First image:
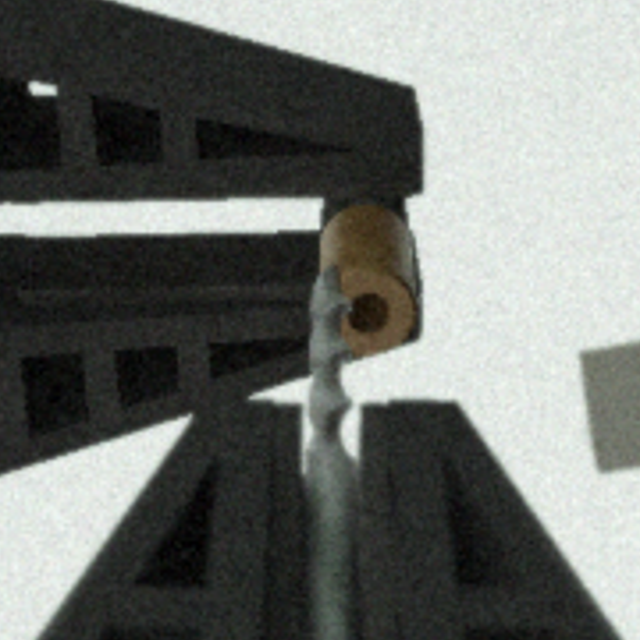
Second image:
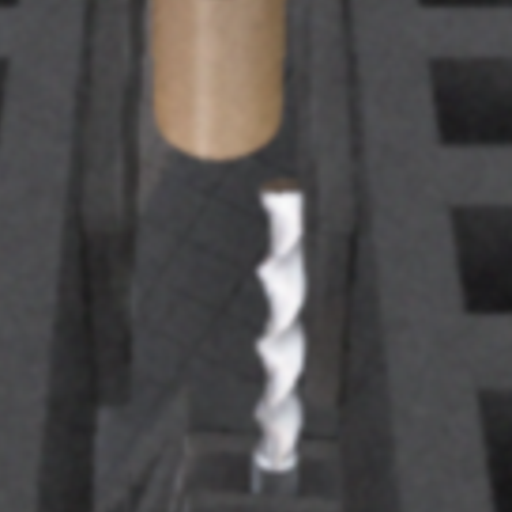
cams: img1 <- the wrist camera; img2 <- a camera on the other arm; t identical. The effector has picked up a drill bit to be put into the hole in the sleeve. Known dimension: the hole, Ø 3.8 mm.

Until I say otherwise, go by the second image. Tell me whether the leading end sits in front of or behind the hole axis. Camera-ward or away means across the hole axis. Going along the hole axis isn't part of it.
In front
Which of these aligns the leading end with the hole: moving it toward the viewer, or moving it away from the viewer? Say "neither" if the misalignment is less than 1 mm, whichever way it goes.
Away
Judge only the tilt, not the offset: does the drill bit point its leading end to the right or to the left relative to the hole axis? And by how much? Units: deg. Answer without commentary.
0°
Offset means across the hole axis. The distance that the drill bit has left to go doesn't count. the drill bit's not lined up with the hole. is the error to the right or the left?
to the right
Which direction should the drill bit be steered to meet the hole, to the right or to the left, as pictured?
It should be steered to the left.
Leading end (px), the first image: (331, 282)
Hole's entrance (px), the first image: (368, 313)
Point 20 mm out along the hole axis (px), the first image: (373, 421)
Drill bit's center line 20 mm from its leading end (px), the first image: (331, 391)
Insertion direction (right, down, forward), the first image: [-0.01, -0.52, 0.85]
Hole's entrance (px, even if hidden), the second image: (218, 113)
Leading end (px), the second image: (285, 187)
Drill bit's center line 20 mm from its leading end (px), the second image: (279, 363)
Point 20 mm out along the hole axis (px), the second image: (218, 297)
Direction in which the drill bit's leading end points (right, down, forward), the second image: [0.00, -0.78, -0.63]
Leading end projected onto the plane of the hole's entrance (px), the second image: (286, 149)
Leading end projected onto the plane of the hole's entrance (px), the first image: (331, 265)
